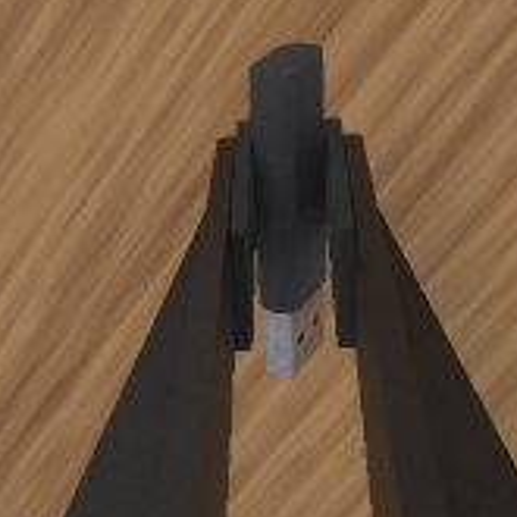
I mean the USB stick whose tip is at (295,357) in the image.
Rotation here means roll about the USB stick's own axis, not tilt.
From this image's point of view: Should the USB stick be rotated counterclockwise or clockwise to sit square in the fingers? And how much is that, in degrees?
counterclockwise, 26 degrees
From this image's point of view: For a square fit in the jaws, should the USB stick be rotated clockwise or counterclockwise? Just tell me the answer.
counterclockwise
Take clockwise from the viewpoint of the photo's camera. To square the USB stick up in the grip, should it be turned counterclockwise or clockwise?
counterclockwise
